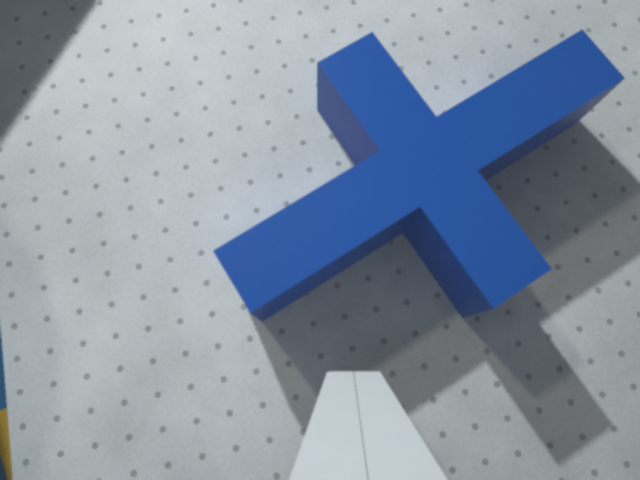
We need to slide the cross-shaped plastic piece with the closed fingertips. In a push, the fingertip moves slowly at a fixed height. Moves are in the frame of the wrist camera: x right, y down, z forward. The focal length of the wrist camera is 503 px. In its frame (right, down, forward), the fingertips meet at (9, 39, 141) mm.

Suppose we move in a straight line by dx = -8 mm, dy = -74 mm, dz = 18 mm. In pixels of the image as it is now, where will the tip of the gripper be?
(324, 129)

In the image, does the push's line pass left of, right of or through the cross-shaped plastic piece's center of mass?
Left of it

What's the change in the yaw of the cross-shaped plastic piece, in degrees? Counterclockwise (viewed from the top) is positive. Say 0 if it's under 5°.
-39

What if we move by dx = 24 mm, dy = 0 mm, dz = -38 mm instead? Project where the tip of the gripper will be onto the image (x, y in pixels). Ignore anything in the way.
(484, 432)

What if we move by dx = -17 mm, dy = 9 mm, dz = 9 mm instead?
(293, 404)

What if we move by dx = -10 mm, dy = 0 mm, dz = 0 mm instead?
(316, 381)

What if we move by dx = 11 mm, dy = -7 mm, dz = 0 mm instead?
(390, 356)
